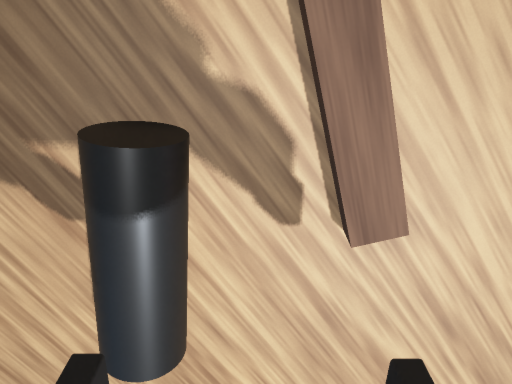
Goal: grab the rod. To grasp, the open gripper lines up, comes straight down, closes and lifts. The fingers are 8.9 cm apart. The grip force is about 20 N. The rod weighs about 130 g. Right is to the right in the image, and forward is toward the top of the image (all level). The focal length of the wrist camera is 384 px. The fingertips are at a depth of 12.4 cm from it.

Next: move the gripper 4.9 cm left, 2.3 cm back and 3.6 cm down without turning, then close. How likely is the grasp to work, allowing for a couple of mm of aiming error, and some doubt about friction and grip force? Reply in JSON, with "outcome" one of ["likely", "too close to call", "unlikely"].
{"outcome": "unlikely"}

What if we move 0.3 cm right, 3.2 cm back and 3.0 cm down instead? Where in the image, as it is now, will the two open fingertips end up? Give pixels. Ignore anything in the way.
[151, 376] and [360, 379]

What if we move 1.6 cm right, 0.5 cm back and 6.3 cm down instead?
[189, 276] and [375, 279]
